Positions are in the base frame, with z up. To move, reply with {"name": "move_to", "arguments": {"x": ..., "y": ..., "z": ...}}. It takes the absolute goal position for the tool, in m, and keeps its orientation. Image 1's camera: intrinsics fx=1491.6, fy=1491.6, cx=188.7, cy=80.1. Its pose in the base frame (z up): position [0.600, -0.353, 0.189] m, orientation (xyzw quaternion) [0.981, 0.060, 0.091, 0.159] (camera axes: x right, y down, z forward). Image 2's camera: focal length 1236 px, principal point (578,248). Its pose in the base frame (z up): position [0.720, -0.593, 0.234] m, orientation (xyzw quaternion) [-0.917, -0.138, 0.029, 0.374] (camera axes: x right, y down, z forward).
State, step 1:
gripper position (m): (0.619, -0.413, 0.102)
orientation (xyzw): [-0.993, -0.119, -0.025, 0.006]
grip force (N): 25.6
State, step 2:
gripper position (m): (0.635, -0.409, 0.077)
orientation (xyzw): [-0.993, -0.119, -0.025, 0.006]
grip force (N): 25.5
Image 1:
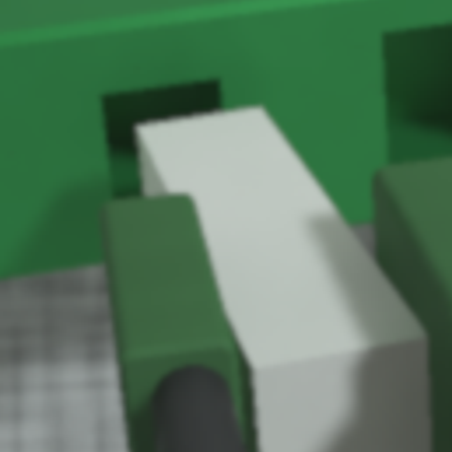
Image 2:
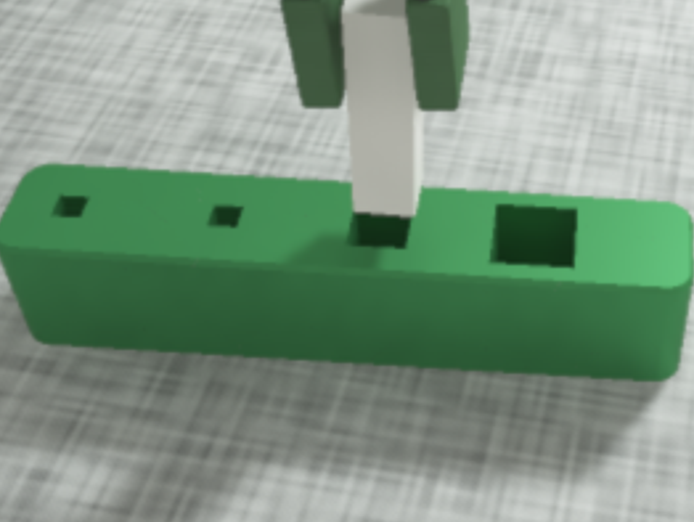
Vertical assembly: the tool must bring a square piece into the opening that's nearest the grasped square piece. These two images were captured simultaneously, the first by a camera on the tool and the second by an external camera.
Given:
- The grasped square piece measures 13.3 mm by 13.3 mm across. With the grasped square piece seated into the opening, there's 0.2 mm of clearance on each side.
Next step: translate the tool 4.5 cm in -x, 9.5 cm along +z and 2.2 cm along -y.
{"name": "move_to", "arguments": {"x": 0.590, "y": -0.431, "z": 0.172}}

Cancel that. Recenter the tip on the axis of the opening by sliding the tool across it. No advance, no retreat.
{"name": "move_to", "arguments": {"x": 0.632, "y": -0.410, "z": 0.077}}

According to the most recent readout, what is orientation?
[-0.993, -0.119, -0.025, 0.006]

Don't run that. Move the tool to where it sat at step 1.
{"name": "move_to", "arguments": {"x": 0.619, "y": -0.413, "z": 0.102}}
